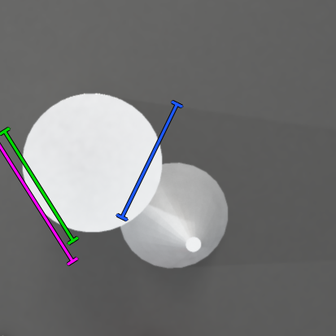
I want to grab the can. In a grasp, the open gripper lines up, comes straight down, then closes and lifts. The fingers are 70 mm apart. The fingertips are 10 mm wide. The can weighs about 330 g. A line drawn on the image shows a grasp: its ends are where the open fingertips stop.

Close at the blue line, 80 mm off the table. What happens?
A finger hits the can on the way in.
